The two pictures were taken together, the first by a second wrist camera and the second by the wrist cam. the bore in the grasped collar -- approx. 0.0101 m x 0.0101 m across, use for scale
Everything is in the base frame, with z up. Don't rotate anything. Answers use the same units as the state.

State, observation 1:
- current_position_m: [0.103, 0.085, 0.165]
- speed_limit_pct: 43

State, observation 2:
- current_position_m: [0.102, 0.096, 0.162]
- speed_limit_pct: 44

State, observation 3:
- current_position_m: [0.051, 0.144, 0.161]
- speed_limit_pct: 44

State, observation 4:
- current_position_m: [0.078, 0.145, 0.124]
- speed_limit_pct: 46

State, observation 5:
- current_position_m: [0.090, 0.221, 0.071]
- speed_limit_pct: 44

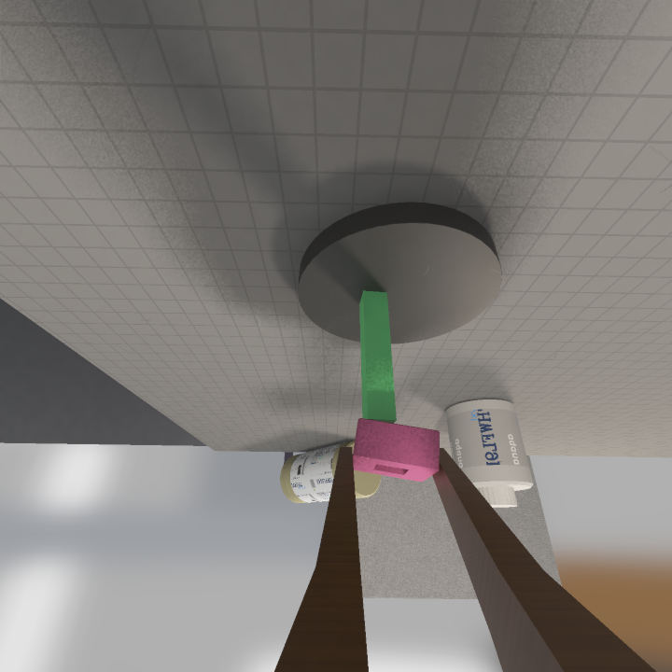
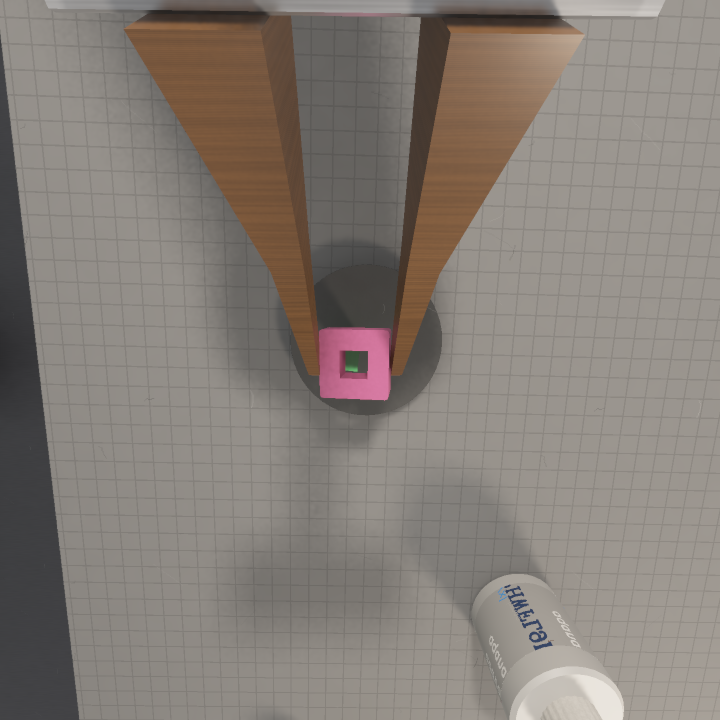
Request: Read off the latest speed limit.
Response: 44%

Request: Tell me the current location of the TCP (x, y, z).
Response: [0.090, 0.221, 0.071]

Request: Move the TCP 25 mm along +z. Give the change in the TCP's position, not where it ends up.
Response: [0.000, 0.000, 0.025]
